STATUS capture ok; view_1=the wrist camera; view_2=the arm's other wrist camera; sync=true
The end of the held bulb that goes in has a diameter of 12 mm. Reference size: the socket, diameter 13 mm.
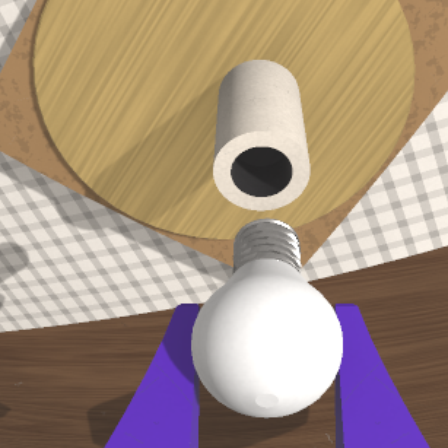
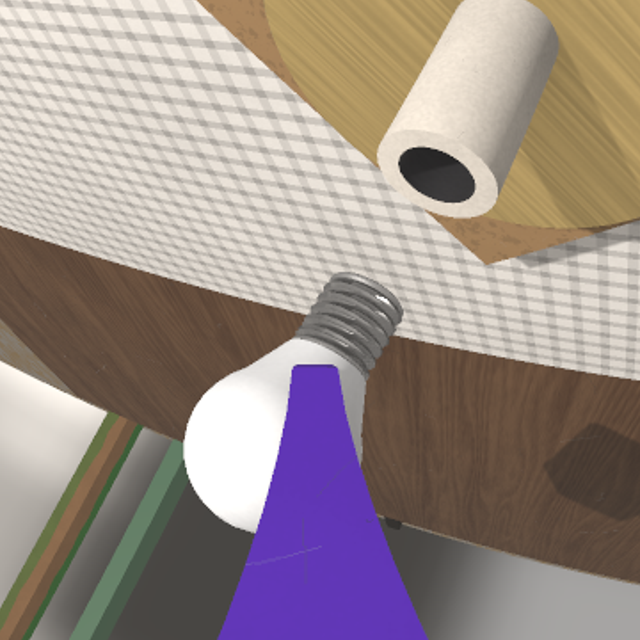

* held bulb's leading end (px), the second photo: [367, 295]
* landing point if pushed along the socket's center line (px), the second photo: [432, 172]
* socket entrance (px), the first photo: [261, 172]
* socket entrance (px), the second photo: [436, 175]
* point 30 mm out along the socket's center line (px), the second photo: [353, 333]
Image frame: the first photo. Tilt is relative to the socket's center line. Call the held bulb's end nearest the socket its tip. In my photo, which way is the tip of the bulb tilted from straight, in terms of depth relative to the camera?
Away from the camera
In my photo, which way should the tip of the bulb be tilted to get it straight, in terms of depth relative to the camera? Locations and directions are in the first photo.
Toward the camera
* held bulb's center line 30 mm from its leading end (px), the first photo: [267, 364]
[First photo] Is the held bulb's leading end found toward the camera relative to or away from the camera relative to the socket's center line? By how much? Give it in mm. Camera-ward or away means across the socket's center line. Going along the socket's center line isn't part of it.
toward, 0.7 mm
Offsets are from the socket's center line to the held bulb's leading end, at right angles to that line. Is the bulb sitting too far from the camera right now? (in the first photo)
No
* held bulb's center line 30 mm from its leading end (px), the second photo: [256, 475]
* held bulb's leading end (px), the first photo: [267, 242]
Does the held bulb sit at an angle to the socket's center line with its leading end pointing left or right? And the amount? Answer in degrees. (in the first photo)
right, 1.5°
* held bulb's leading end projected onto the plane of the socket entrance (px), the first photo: [263, 169]
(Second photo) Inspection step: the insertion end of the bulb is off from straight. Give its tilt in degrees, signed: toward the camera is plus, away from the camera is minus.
1.7°
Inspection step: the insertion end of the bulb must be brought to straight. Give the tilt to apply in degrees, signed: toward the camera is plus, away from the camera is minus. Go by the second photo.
-1.7°
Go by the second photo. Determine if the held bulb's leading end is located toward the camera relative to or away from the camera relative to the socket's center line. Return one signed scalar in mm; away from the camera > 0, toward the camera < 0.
-0.4
